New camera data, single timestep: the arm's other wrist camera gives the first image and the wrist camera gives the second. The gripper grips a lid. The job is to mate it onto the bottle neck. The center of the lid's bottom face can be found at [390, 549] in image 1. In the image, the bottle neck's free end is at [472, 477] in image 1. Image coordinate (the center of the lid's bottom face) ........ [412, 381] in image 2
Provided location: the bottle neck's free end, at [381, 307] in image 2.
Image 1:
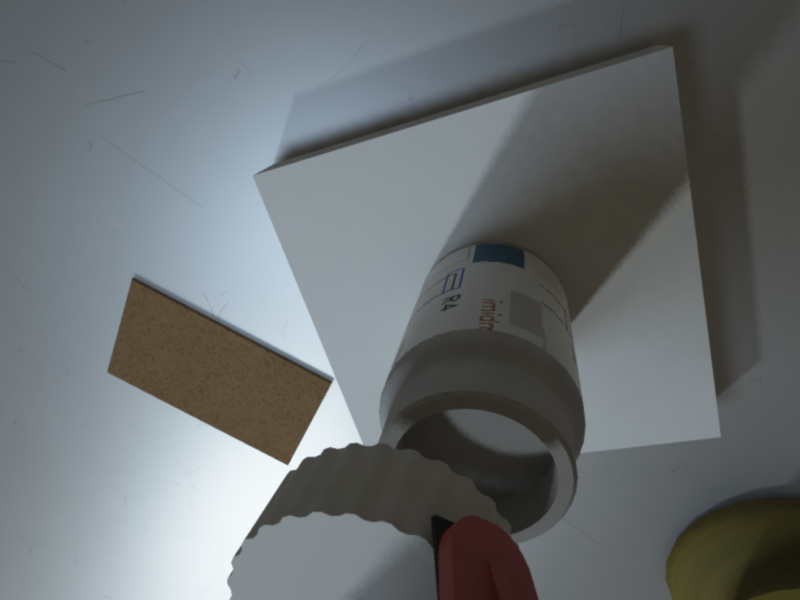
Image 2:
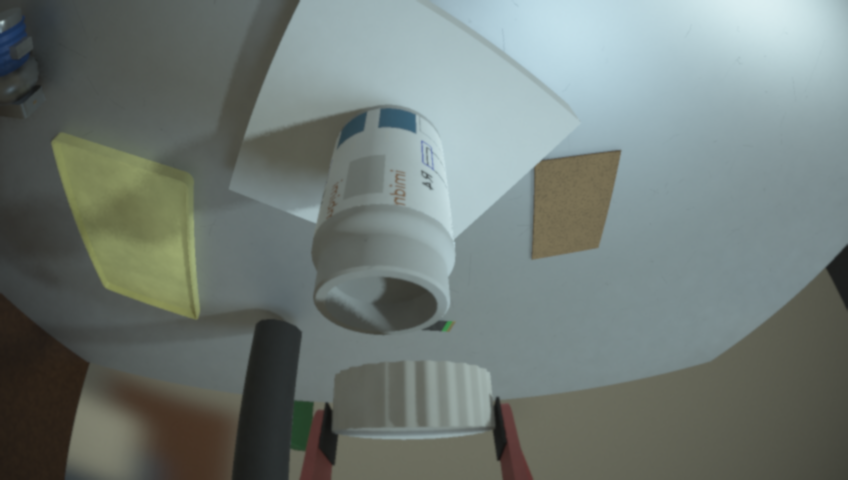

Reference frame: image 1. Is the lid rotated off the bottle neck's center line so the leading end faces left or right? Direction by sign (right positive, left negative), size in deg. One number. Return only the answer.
+4
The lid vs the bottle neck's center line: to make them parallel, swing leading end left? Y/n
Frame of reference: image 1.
yes
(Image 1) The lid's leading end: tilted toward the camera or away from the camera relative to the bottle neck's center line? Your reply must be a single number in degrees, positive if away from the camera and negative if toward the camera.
+2
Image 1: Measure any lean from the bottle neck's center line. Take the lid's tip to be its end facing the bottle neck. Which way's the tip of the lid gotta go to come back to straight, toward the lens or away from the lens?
Toward
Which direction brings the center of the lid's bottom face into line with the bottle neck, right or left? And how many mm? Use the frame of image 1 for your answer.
right, 16 mm
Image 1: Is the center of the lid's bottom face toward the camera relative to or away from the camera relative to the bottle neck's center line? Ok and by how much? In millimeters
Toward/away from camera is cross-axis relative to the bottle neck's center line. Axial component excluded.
away, 3 mm
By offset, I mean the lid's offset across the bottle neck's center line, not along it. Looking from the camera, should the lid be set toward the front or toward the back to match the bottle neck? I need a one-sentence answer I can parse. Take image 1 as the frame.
It should be set toward the front.
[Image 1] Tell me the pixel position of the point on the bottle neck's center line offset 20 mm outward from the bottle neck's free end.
[465, 539]
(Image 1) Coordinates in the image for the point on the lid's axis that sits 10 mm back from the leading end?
[377, 587]
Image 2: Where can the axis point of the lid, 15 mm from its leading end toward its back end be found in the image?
[413, 420]
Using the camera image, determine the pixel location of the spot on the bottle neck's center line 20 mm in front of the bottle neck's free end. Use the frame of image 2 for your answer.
[379, 357]
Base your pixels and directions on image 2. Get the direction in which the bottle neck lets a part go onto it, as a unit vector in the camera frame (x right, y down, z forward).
[-0.04, -0.77, 0.64]
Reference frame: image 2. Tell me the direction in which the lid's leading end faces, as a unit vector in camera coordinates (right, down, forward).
[-0.03, -0.81, 0.58]
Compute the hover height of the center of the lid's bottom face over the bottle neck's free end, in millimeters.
25 mm
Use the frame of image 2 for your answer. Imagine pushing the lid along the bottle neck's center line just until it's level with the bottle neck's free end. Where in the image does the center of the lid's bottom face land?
[411, 321]
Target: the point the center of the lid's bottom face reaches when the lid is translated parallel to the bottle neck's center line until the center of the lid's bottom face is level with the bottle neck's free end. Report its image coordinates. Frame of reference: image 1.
[410, 471]
